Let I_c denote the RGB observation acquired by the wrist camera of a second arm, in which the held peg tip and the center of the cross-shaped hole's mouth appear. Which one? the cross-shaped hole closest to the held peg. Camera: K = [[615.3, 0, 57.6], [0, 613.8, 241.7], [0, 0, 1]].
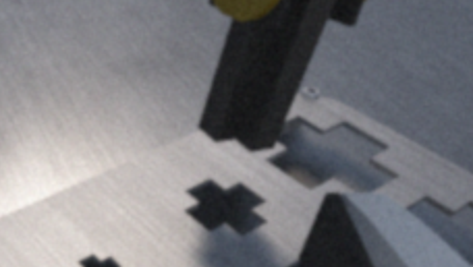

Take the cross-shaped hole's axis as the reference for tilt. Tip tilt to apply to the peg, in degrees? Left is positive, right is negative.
-5.0°
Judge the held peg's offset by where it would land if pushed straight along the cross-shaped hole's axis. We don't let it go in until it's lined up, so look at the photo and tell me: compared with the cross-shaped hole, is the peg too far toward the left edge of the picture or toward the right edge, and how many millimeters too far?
Toward the left edge, 2 mm
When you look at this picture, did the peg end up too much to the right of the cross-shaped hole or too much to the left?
left
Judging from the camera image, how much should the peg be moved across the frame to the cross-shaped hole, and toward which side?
2 mm toward the right
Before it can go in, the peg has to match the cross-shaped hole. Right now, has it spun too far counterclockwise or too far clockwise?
clockwise
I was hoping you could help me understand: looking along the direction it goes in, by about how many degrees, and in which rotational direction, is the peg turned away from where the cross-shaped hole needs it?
8.6° clockwise
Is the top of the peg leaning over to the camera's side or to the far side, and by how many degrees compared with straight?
To the far side, 7.6 degrees.
